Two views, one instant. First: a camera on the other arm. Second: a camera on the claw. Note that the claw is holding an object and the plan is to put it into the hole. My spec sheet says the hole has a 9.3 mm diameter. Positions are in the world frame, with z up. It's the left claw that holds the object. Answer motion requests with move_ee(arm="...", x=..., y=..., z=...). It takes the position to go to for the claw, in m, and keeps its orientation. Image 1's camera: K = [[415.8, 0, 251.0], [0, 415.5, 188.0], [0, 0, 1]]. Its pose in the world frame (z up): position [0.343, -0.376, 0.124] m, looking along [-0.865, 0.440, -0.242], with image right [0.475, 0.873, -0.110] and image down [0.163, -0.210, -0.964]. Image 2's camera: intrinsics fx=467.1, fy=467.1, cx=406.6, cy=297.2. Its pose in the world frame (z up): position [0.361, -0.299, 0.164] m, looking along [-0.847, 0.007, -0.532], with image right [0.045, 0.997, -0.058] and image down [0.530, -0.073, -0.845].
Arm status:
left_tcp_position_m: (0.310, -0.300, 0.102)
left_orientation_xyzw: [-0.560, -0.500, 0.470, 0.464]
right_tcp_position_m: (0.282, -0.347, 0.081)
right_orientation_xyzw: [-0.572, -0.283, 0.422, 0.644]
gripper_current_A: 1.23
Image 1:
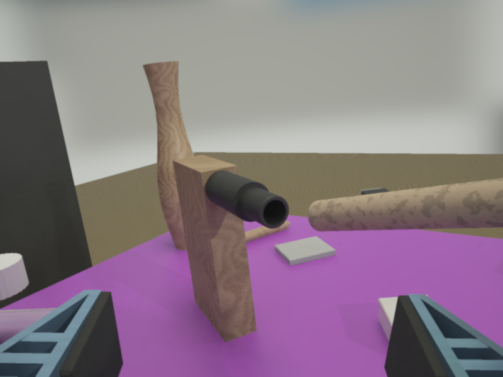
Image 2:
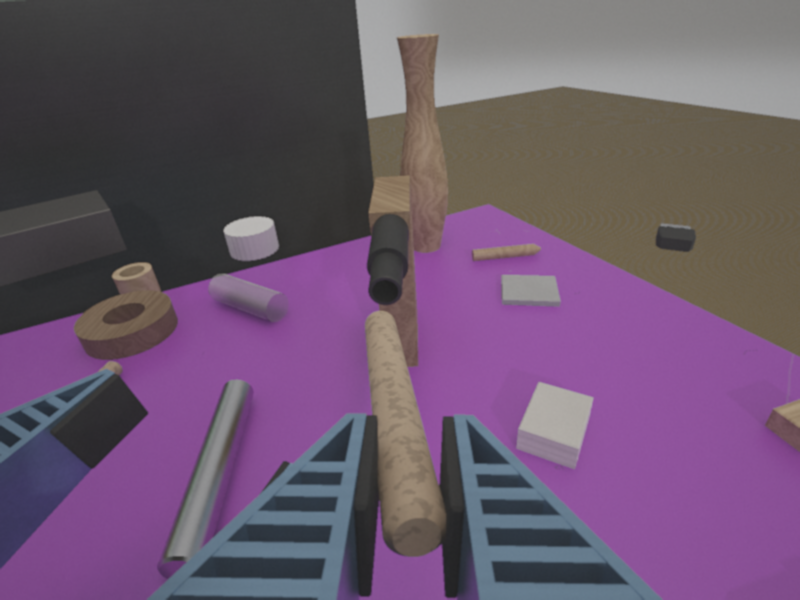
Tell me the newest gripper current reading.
1.23 A
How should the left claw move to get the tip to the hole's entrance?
move_ee(arm="left", x=0.283, y=-0.299, z=0.097)
